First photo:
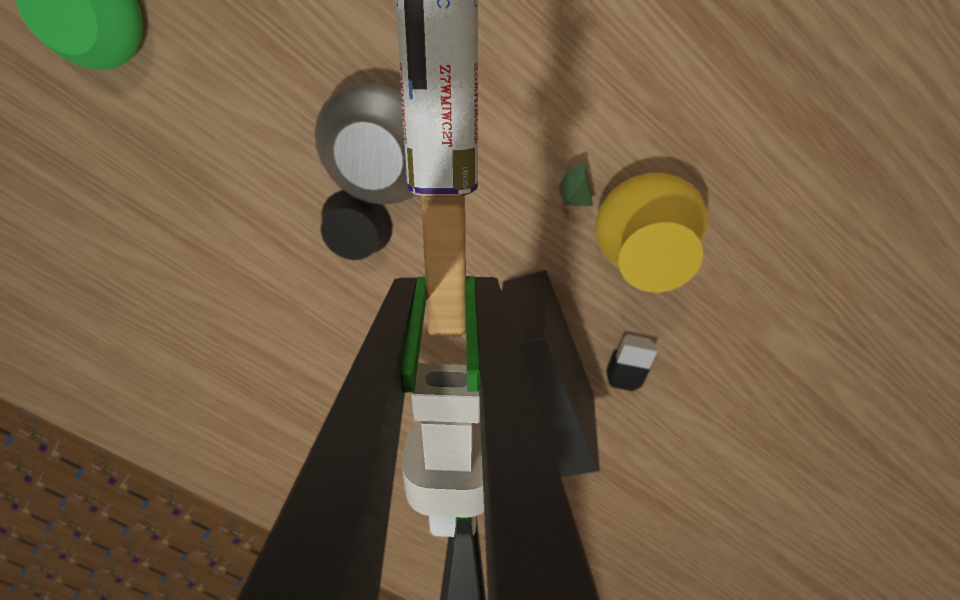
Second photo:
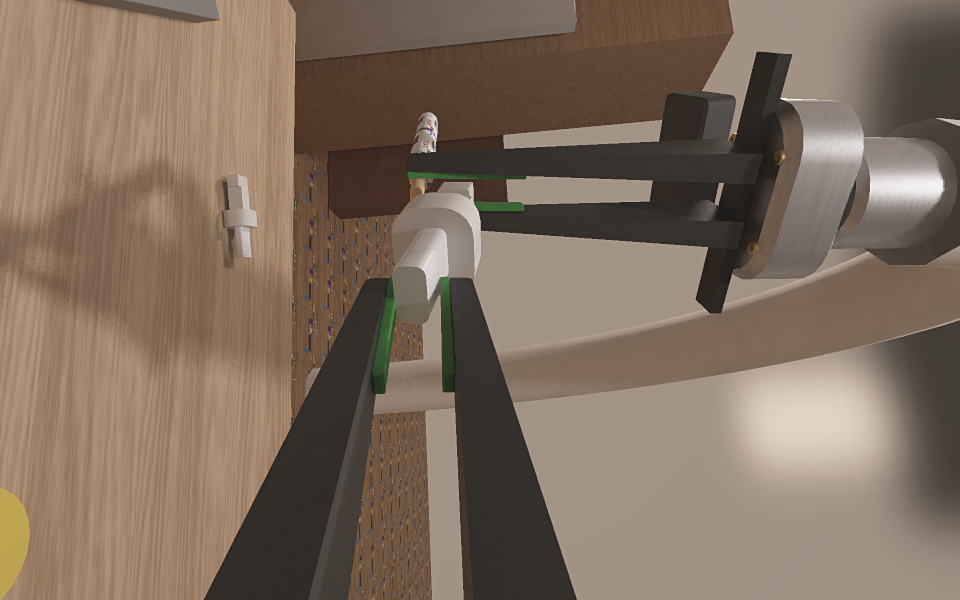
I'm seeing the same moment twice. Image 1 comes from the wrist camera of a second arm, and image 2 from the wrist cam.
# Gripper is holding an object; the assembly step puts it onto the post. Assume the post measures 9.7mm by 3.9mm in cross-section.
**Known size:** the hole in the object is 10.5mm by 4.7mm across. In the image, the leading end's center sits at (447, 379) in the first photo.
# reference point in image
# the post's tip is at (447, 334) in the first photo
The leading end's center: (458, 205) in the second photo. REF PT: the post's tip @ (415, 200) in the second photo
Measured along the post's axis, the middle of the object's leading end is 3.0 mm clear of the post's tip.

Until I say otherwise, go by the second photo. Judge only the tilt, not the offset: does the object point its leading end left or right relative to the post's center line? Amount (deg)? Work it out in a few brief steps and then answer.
Leading end at (458, 205)
50 mm back along its center line: (427, 263)
If it were straight, that would be at (462, 266)
The difference has a component of 34.8 px left
At about 3.96 px/mm, that's 34.8 / 3.96 = 8.8 mm
Its rear end leans asin(8.8 / 50) = 10° that way, so its leading end points right
Final answer: 10 degrees right

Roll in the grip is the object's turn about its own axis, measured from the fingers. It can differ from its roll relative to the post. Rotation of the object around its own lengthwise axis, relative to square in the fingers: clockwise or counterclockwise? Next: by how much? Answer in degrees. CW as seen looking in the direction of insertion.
3 degrees counterclockwise

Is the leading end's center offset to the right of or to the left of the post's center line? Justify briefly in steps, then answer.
Leading end at (458, 205), post at (415, 200)
Gap along the axis ≈ 3.0 mm
Pushed straight on, it lands at (458, 202)
Its miss has a component of 42.9 px right
Scale that way ≈ 2.98 px/mm
Offset = 42.9 / 2.98 = 14.4 mm
Final answer: Right

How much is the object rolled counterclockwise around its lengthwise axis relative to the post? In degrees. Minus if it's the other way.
3
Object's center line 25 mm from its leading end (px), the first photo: (449, 442)
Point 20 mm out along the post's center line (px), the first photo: (449, 395)
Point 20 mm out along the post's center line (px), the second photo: (412, 220)
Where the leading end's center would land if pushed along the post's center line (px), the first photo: (446, 369)
